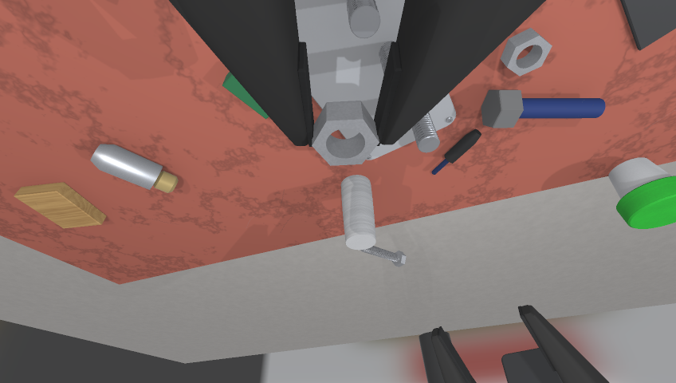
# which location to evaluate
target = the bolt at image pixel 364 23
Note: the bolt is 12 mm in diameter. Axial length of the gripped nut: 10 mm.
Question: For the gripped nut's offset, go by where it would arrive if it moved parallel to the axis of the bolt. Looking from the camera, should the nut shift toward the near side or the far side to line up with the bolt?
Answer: Near side

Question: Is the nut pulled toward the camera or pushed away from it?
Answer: pushed

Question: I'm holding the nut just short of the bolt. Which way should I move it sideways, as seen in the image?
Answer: Right.

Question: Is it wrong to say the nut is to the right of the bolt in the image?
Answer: Yes

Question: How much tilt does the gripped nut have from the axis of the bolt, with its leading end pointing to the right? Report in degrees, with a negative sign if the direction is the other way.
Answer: 0

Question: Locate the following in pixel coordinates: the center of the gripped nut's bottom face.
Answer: (344, 124)

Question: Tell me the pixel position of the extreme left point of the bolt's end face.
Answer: (349, 25)

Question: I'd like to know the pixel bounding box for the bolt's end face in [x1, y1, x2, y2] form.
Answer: [349, 5, 380, 38]

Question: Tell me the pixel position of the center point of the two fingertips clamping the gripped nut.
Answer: (344, 135)

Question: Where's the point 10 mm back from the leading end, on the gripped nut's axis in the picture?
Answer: (345, 143)

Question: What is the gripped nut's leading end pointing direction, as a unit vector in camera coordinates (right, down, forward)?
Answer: [-0.03, -0.77, 0.64]

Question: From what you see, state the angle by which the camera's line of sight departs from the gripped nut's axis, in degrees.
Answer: 38°

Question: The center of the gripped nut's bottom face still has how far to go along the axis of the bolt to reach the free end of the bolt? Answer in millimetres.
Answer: 35.6 mm

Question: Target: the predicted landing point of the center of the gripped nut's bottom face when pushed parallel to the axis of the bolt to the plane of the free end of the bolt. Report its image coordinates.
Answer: (340, 73)

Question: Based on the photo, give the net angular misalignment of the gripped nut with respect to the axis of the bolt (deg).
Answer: 0°
